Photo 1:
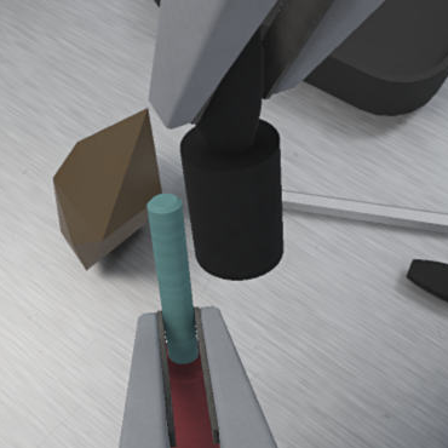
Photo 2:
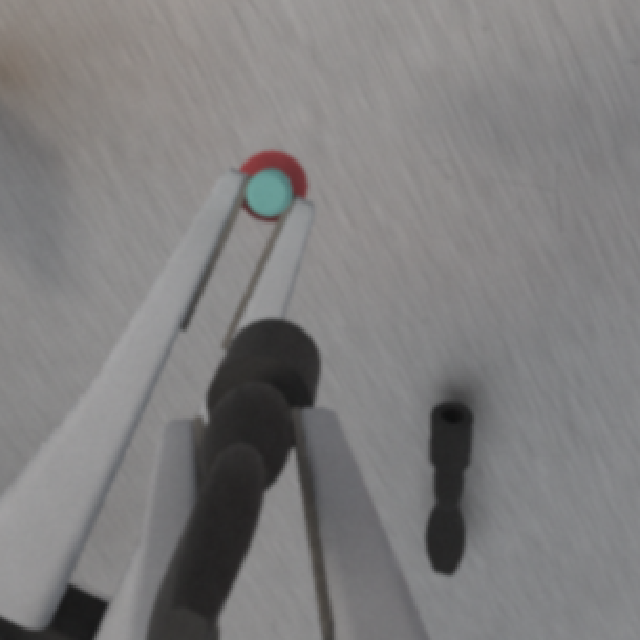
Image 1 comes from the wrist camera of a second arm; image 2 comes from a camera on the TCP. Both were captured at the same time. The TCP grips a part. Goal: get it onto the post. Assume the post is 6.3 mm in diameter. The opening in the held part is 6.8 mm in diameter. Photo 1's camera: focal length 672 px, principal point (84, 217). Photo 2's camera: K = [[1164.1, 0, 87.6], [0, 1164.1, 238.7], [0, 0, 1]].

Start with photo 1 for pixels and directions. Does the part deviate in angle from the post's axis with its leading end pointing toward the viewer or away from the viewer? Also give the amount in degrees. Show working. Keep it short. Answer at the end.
If it were straight, the part would be seen about 54° from end-on
It's seen about 47° from end-on
Its tail end leans 54 - 47 = 7° toward the viewer, so its leading end points away from the viewer
Final answer: Away, 7°
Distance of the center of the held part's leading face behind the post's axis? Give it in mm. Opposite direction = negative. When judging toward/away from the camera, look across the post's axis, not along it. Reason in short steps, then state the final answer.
Leading end at (238, 251), post at (164, 200)
Gap along the axis ≈ 2.2 mm
Pushed straight on, it lands at (239, 263)
Its miss has a component of 69.0 px toward the viewer
Scale that way ≈ 3.38 px/mm
Offset = 69.0 / 3.38 = 20.4 mm
Final answer: -20.4
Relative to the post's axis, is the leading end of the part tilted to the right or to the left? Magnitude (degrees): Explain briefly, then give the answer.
Leading end at (238, 251)
20 mm back along its center line: (228, 139)
If it were straight, that would be at (231, 129)
The difference has a component of 4.6 px to the left
At about 7.76 px/mm, that's 4.6 / 7.76 = 0.6 mm
Its tail end leans asin(0.6 / 20) = 2° that way, so its leading end points to the right
Final answer: Right, 2°
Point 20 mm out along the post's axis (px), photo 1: (150, 96)
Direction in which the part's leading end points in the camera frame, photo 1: [0.21, 0.76, 0.62]
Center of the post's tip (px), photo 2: (268, 193)
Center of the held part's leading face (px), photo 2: (273, 363)
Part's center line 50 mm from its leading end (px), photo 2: (226, 502)
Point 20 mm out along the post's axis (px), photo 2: (267, 198)
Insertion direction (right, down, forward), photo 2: [0.16, -0.07, 0.98]
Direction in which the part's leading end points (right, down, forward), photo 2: [0.24, -0.17, 0.96]
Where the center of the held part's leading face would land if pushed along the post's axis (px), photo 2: (273, 360)
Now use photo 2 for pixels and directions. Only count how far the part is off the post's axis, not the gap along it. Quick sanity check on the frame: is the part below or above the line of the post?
Below
